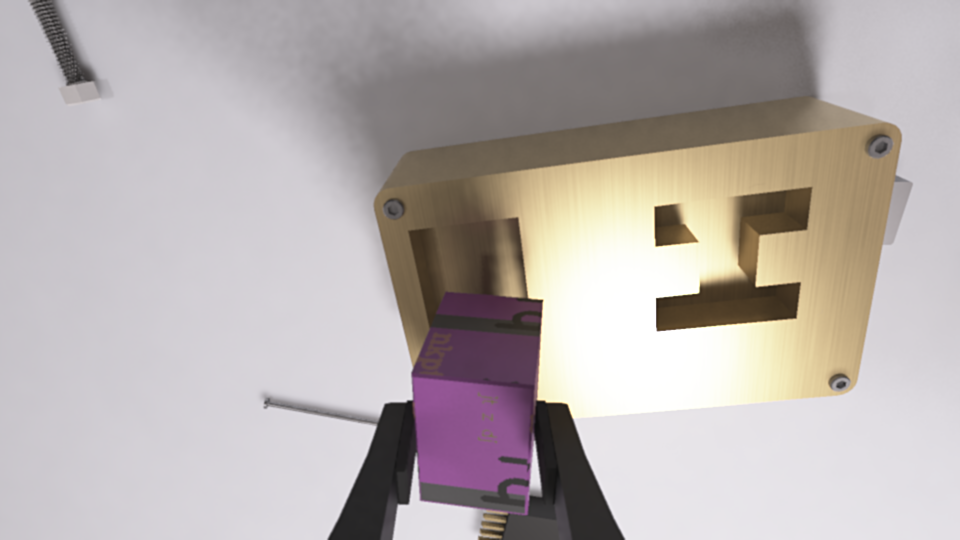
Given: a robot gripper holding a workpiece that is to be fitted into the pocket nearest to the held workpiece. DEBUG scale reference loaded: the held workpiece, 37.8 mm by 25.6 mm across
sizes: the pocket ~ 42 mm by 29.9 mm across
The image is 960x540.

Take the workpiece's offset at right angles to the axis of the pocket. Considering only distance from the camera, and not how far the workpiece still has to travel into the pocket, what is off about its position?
It is too far from the camera

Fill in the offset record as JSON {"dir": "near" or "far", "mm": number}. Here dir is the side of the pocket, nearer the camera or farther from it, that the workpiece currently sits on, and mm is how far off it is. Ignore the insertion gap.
{"dir": "far", "mm": 13}

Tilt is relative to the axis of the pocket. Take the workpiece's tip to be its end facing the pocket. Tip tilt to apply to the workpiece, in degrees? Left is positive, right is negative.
+6°

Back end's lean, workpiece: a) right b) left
b

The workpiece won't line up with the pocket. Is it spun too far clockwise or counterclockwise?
It's spun 9° too far clockwise.

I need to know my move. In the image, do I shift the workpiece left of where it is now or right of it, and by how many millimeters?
Left of it, 6 mm

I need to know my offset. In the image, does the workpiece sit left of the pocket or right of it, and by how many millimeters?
Right of it, 6 mm

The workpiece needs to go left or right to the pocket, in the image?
Left
